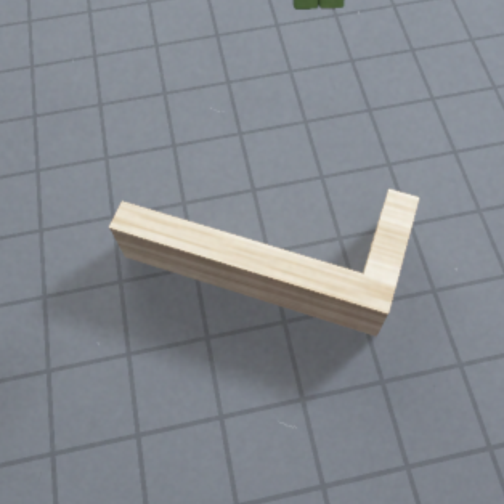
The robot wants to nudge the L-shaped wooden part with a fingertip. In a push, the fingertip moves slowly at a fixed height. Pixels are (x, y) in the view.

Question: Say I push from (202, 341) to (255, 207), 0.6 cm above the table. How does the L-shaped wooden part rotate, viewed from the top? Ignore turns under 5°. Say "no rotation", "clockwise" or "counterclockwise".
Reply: clockwise
